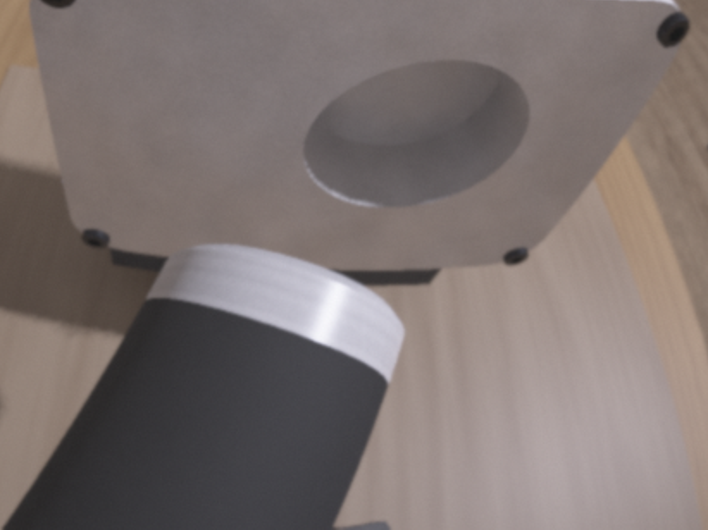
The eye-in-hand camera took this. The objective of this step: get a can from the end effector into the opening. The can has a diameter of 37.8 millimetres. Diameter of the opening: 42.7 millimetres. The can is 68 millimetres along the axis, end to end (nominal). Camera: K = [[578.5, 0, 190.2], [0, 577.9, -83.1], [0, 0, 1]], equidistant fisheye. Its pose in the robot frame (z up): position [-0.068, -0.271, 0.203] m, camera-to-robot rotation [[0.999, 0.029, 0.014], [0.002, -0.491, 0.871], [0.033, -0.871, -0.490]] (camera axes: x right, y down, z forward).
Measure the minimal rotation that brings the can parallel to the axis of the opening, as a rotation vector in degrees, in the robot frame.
[-7, 1, 18]

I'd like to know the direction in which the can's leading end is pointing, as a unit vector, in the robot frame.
[0.41, 0.90, 0.12]

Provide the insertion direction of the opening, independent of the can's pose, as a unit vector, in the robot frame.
[0.12, 0.99, 0.00]

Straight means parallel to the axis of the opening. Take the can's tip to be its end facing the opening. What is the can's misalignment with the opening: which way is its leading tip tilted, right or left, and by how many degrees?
Right, 19 degrees

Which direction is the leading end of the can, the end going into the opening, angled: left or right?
right

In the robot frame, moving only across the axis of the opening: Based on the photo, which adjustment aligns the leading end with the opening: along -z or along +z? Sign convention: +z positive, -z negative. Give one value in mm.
5.3

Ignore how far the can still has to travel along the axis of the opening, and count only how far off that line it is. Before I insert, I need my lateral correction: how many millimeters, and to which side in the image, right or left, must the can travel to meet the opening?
23.9 mm, right

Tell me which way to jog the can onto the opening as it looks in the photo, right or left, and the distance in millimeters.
Right, 23.9 millimeters

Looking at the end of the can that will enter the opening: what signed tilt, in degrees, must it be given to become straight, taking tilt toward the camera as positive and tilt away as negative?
-2°

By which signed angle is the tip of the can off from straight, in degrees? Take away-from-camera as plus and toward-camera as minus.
-2°
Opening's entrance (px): [418, 144]
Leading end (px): [286, 296]
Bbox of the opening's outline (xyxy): [303, 60, 529, 207]
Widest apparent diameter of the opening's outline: 232 px
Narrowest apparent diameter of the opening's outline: 138 px
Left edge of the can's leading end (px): [189, 269]
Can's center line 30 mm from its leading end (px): [204, 471]
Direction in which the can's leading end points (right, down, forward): [0.42, -0.54, 0.73]
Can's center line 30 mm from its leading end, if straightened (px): [275, 484]
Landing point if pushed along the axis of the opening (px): [288, 157]
